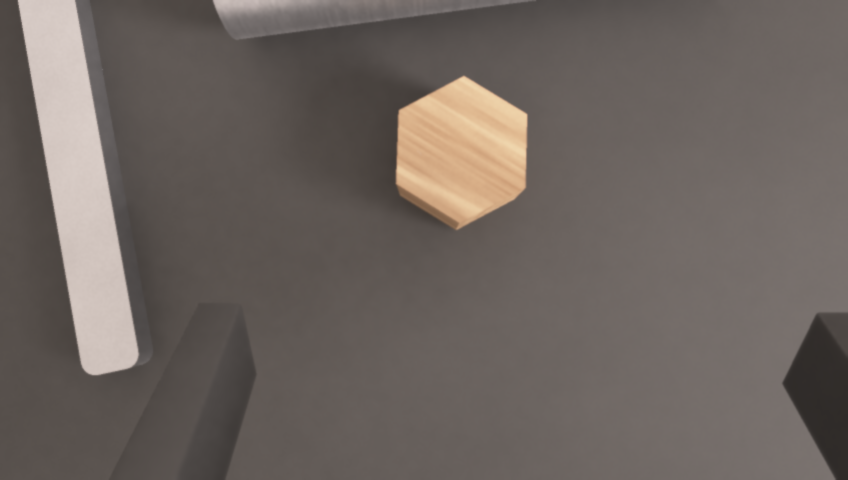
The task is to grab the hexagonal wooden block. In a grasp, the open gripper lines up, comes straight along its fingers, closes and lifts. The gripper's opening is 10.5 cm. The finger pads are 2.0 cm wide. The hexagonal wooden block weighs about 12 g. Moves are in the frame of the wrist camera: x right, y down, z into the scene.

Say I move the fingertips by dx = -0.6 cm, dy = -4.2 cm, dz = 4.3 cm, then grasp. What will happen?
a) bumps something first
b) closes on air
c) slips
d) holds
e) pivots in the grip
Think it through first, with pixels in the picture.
Open fingertips: [271, 153] and [678, 159]
Their height above the table: 1.6 cm
Way in: clear.
The fingers overlap it by 1.6 cm from their tips.
Width at the pads: 3.1 cm
Once gripped, the pads press on it head-on.
Weight: about 12 g
Center of mass: [459, 157]
The pads can hold that.
Answer: d

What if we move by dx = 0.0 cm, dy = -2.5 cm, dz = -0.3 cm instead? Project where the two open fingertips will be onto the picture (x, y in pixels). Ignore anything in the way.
[245, 210] and [807, 218]
